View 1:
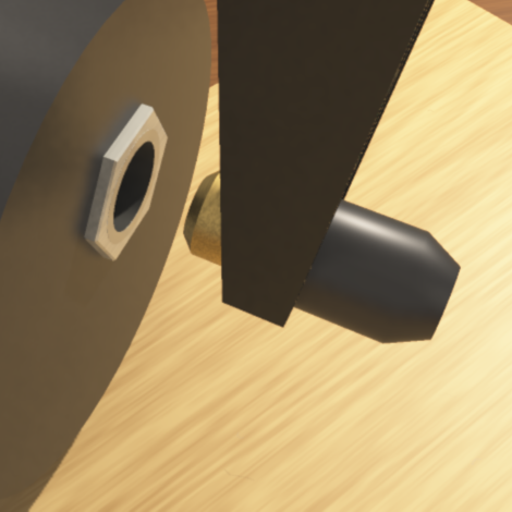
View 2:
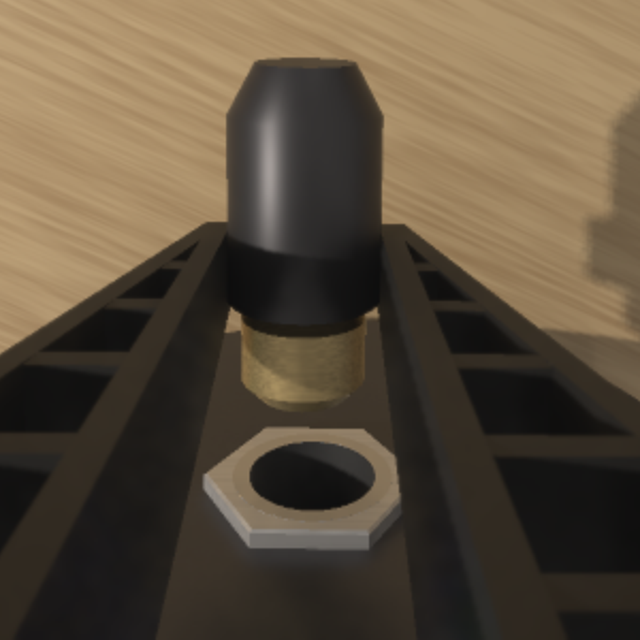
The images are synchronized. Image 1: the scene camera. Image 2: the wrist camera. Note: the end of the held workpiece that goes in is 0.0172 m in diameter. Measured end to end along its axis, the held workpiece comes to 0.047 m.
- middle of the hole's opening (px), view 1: x=134, y=186
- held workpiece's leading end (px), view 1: x=196, y=206
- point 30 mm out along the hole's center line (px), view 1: x=286, y=241
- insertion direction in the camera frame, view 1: [-0.89, -0.33, 0.32]
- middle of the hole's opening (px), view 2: x=312, y=474
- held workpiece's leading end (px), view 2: x=303, y=393
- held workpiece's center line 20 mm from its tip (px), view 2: x=304, y=255
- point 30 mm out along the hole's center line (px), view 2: x=314, y=275
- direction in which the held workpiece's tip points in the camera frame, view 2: [-0.01, 0.99, 0.16]
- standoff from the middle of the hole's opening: 12 mm
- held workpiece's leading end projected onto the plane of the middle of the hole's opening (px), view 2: x=302, y=470
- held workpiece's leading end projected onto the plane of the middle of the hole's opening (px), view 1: x=137, y=185
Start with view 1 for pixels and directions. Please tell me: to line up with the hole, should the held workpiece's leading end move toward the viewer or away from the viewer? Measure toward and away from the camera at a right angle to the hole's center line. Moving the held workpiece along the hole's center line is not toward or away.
toward
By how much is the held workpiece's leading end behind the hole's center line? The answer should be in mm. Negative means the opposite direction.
2
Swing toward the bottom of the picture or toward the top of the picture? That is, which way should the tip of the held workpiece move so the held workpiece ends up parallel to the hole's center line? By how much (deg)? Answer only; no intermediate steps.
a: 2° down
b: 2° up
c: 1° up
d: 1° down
a
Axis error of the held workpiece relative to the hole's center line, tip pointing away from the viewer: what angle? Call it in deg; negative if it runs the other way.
-2
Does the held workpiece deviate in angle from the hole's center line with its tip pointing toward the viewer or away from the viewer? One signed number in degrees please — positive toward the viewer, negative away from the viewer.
2
